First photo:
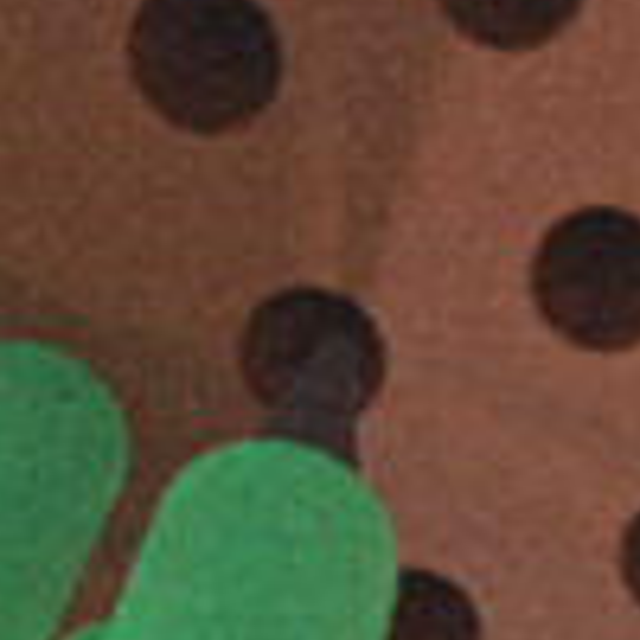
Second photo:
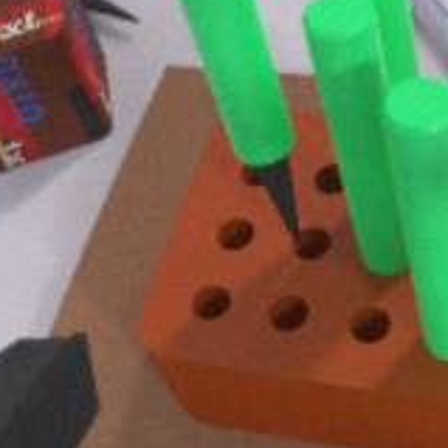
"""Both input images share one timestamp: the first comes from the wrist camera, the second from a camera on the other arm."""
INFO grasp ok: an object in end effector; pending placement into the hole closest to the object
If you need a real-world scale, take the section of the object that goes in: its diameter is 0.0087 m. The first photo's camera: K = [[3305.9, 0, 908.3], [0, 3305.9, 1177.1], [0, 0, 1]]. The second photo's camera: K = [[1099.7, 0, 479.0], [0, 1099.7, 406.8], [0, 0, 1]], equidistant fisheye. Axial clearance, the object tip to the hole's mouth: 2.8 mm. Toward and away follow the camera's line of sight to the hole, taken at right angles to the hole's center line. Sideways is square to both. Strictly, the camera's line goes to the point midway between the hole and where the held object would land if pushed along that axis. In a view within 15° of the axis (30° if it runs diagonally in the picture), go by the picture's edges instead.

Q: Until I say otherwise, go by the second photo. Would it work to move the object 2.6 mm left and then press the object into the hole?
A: No. That move goes the wrong way. Shift the object 2.6 mm right. Then push it straight in.
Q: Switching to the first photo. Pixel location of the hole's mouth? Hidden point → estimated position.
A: (313, 358)
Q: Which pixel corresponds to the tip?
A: (341, 346)
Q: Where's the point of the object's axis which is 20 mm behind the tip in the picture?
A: (305, 461)
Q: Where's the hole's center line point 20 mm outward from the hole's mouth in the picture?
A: (272, 470)
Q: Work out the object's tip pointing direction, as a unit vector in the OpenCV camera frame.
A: [-0.05, -0.53, 0.85]
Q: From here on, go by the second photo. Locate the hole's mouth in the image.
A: (311, 243)
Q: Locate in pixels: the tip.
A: (297, 239)
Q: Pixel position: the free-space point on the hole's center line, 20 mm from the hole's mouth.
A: (294, 190)
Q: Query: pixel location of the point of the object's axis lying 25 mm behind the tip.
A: (273, 169)
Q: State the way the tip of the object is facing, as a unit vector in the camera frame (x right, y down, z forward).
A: [0.06, 0.44, 0.90]
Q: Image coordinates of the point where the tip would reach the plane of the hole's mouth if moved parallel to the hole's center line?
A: (299, 246)
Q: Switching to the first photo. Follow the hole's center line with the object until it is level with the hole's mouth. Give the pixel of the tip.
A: (345, 332)
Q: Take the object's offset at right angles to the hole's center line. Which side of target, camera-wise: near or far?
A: Near.
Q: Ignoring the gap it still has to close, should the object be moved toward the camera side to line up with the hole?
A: No
